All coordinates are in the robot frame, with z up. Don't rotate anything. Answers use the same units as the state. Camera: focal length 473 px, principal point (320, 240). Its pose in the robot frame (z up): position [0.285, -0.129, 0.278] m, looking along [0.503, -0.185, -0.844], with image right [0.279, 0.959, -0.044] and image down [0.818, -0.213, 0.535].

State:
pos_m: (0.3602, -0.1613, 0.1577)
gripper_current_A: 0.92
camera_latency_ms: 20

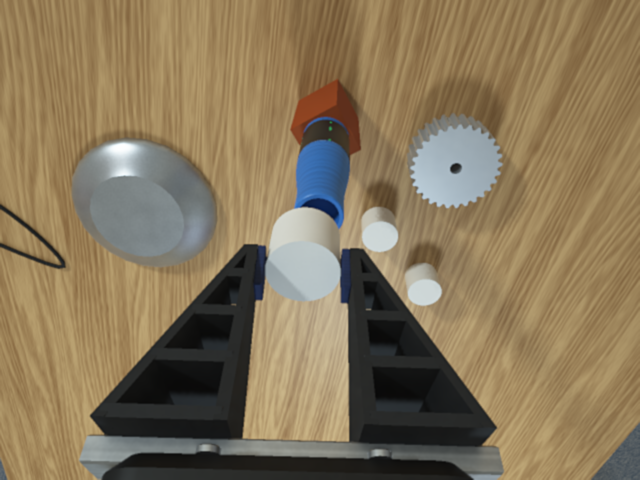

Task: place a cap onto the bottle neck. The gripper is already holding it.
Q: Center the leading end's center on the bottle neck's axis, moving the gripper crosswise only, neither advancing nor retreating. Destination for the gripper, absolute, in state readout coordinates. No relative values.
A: (0.3616, -0.1580, 0.1577)
